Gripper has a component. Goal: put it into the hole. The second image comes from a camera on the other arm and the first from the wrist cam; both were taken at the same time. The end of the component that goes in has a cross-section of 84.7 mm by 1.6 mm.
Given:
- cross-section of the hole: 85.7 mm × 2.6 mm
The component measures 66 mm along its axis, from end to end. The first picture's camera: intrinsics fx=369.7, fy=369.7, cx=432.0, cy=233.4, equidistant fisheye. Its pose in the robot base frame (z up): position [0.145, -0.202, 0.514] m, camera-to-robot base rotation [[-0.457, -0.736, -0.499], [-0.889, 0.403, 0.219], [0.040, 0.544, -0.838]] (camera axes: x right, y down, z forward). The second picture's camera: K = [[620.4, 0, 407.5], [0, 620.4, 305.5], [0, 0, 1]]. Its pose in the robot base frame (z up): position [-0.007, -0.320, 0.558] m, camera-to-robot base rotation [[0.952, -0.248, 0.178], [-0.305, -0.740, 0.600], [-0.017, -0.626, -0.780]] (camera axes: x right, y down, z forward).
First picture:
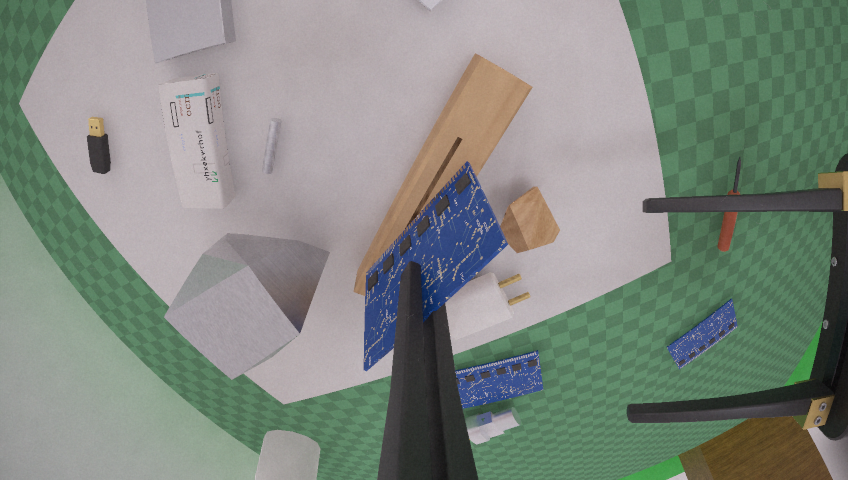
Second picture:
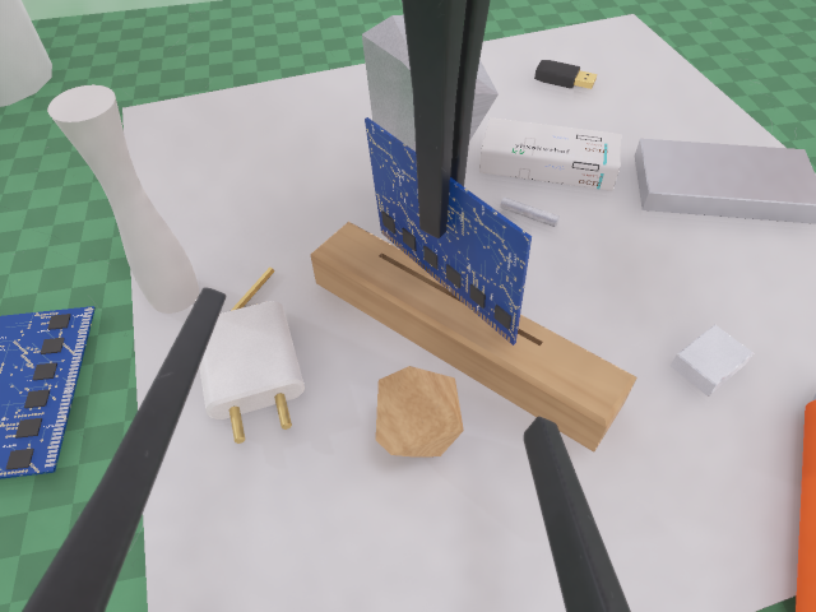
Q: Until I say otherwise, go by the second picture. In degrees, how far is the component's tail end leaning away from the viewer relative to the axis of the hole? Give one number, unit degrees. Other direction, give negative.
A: -4
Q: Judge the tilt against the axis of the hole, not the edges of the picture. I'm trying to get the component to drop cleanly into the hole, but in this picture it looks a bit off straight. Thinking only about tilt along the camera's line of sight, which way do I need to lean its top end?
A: Away from the camera
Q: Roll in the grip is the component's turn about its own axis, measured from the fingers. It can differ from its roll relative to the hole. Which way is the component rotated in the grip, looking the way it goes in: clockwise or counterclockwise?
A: clockwise
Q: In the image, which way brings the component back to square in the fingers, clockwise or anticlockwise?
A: anticlockwise
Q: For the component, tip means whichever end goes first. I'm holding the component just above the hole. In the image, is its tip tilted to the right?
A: Yes
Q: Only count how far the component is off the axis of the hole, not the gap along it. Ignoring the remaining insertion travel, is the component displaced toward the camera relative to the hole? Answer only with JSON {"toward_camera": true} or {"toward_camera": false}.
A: {"toward_camera": false}
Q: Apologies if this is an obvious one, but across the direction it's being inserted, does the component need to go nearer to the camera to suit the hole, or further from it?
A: nearer
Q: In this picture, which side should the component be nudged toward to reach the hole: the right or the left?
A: It should be nudged toward the right.
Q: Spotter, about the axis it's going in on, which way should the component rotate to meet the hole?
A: Counterclockwise
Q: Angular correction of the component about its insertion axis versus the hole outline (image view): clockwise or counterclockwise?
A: counterclockwise
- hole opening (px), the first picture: (419, 208)
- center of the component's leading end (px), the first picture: (413, 221)
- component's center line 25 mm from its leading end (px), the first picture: (417, 251)
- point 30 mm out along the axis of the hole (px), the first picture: (419, 241)
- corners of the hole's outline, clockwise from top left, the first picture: (456, 138), (461, 140), (388, 267), (384, 265)
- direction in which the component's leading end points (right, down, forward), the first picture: [-0.11, -0.57, 0.81]
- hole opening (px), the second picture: (455, 296)
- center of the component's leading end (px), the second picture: (443, 284)
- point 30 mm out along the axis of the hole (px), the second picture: (459, 248)
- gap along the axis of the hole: 3 mm
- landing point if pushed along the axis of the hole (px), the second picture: (443, 289)
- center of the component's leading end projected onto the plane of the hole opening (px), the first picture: (413, 218)
